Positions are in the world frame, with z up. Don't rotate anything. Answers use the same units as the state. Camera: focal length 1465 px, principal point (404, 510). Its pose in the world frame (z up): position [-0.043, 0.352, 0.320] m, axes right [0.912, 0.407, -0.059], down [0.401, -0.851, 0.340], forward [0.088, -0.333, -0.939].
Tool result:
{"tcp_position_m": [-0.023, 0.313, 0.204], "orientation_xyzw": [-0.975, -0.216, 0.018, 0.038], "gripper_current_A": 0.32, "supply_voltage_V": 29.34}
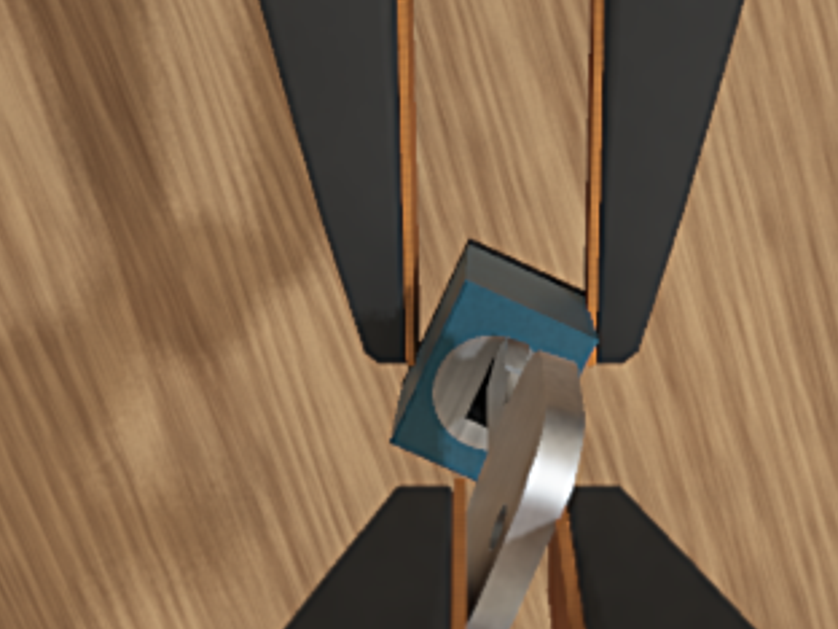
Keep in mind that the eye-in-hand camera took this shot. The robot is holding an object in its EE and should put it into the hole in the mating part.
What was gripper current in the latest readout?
0.32 A
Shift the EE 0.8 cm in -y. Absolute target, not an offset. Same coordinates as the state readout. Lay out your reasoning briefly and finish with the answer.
Now at [-0.023, 0.313, 0.204]
Move by [0.000, -0.008, 0.000]
x: -0.023 + 0.000 = -0.023
y: 0.313 - 0.008 = 0.305
z: 0.204 + 0.000 = 0.204
Answer: [-0.023, 0.305, 0.204]
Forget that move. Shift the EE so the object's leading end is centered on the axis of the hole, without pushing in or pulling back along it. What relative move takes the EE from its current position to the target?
[0.000, -0.004, 0.000]
